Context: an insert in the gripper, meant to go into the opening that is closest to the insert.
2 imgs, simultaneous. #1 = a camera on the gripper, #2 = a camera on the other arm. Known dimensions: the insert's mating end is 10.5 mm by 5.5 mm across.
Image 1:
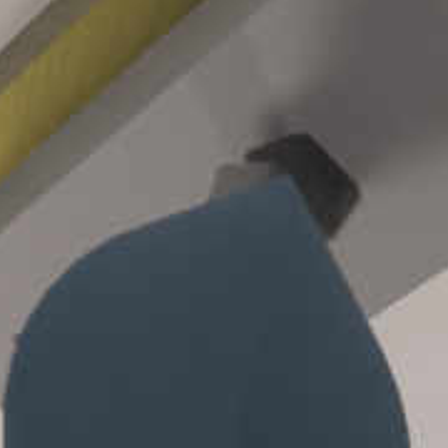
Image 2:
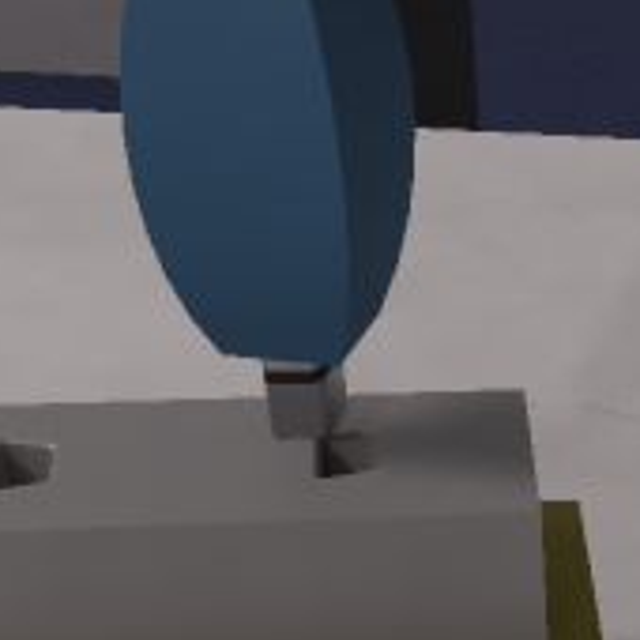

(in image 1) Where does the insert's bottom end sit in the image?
(271, 206)
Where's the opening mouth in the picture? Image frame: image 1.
(311, 182)
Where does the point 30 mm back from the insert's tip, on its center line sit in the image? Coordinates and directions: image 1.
(220, 436)
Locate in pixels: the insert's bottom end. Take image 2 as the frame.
(313, 420)
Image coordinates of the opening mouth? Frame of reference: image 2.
(345, 452)
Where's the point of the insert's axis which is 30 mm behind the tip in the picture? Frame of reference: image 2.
(272, 103)
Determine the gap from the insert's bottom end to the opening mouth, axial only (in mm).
2.8 mm
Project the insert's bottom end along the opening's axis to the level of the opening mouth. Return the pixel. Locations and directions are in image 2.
(317, 446)
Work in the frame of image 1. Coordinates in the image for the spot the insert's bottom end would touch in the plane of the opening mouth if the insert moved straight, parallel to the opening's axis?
(275, 188)
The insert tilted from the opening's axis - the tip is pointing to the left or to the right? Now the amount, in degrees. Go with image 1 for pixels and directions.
0°
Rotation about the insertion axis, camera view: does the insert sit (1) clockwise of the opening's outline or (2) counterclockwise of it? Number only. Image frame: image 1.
1
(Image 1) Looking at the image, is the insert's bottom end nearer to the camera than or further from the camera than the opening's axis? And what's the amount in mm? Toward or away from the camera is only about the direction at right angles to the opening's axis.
Further, 1.5 mm
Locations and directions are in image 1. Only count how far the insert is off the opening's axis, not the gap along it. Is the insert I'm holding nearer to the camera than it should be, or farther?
It's farther than it should be.
